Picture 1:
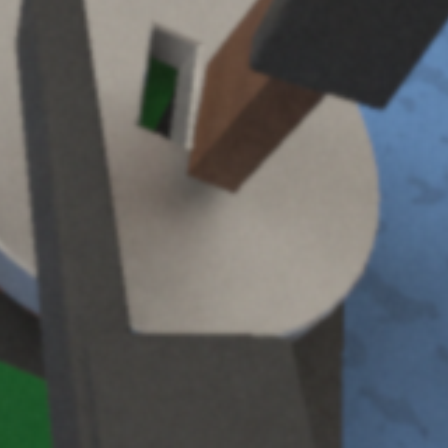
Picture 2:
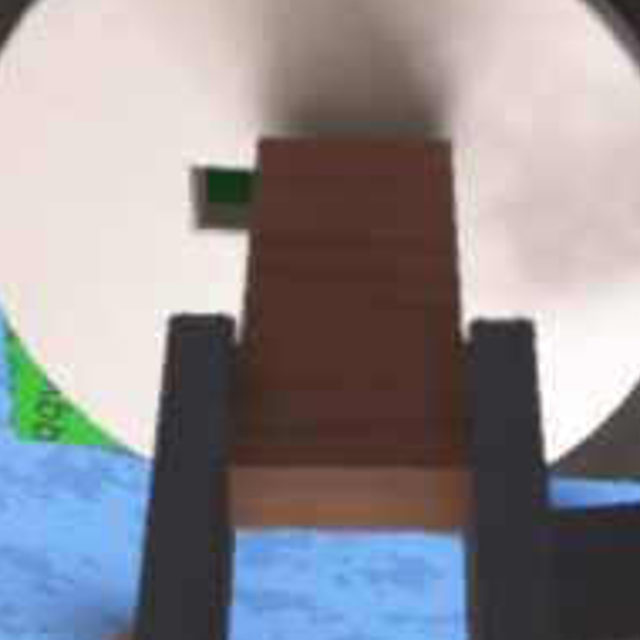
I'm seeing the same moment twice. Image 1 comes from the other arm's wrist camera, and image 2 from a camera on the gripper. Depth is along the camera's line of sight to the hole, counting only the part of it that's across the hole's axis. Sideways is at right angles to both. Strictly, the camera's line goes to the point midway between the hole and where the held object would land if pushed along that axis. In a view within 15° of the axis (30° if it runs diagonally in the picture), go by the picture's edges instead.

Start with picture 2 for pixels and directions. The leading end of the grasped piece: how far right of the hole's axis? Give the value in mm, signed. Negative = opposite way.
+4.7

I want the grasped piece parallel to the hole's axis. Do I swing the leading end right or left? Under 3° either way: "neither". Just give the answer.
right

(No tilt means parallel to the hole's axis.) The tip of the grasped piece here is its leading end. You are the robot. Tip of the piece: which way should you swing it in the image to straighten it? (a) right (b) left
a

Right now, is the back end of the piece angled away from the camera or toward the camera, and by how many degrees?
Away from the camera, 3 degrees

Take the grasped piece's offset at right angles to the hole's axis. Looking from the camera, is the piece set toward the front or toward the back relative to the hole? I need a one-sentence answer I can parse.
It is set toward the front.

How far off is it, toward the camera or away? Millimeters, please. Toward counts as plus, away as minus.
+7.0 mm
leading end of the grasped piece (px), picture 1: (219, 127)
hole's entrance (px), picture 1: (170, 82)
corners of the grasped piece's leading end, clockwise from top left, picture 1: (206, 64), (251, 82), (234, 194), (186, 175)
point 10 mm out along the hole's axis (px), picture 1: (211, 33)
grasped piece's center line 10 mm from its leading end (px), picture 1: (257, 82)
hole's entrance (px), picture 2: (288, 206)
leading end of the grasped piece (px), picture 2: (354, 168)
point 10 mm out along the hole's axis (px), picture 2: (271, 265)
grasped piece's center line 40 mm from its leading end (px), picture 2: (350, 489)
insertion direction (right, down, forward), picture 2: [0.08, -0.56, 0.82]
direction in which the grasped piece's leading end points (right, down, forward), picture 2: [-0.03, -0.63, 0.78]
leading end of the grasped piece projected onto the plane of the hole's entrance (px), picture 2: (358, 153)
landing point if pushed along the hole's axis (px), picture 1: (208, 139)

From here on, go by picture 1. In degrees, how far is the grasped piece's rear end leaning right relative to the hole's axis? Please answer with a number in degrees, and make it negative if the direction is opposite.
-2

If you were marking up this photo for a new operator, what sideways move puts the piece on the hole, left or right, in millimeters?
Left, 7.8 mm
